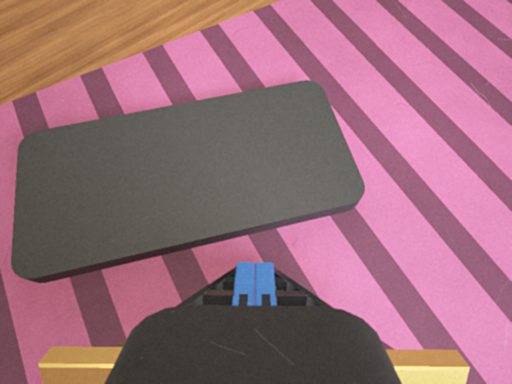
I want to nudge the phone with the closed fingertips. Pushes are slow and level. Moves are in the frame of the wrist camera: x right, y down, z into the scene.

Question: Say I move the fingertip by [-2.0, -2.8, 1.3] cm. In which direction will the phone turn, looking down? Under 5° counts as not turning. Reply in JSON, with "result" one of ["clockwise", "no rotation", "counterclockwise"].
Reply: {"result": "no rotation"}

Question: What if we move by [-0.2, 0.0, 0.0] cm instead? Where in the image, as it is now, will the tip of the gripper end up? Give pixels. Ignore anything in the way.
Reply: [250, 273]

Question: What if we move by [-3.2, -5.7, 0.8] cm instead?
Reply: [172, 124]

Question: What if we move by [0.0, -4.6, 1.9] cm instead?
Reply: [255, 156]

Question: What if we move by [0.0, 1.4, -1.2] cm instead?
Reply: [254, 325]
